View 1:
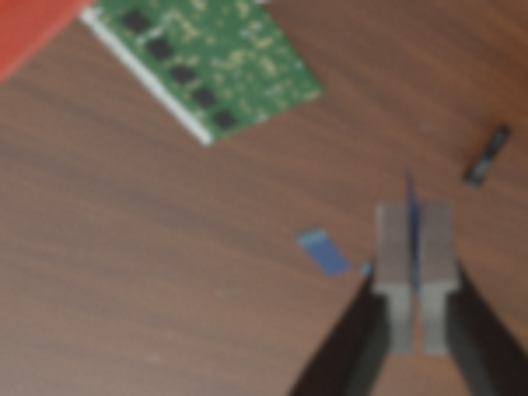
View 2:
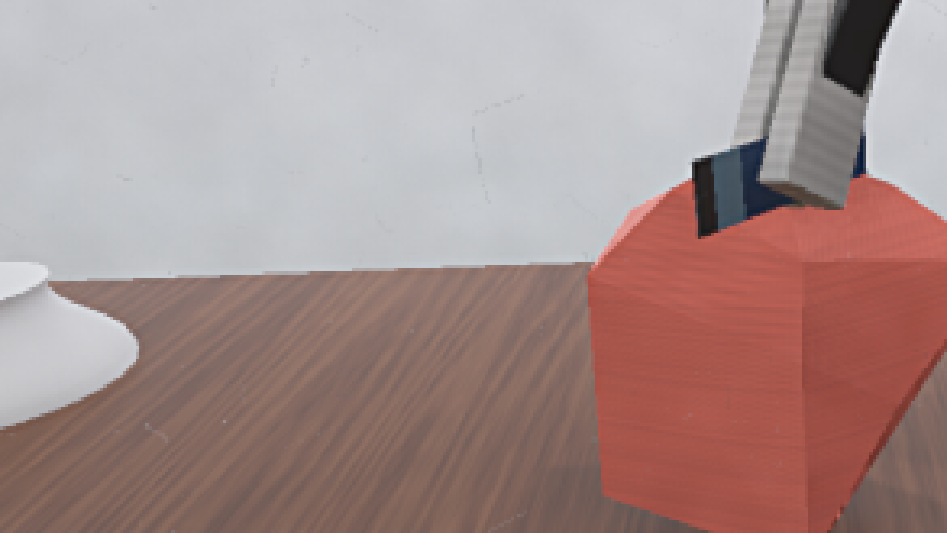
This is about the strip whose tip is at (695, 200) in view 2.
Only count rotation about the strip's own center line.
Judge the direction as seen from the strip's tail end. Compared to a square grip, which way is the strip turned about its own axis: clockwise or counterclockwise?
Counterclockwise
